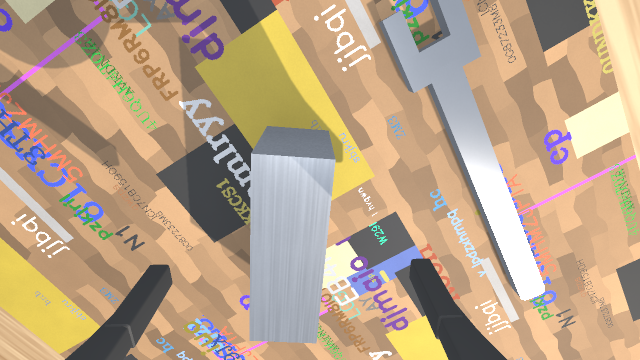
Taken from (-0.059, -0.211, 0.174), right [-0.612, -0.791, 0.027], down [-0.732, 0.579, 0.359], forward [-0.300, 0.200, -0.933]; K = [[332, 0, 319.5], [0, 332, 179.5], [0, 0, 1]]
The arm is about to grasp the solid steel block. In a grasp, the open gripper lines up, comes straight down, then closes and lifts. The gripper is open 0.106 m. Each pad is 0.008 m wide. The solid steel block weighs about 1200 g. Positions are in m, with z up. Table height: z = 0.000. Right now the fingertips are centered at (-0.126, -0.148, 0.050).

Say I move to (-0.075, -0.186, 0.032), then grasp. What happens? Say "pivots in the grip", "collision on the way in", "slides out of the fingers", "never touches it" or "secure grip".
never touches it

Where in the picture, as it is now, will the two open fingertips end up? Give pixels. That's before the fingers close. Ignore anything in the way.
(163, 123) and (409, 120)
